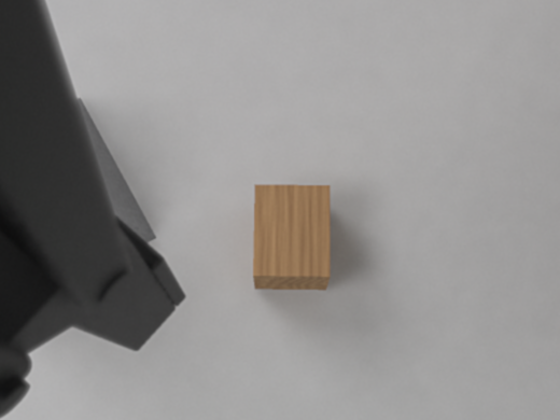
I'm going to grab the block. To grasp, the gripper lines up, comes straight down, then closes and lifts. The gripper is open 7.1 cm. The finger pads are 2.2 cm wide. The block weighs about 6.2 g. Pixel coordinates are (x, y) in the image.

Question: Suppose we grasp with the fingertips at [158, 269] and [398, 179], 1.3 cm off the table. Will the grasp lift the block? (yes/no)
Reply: yes
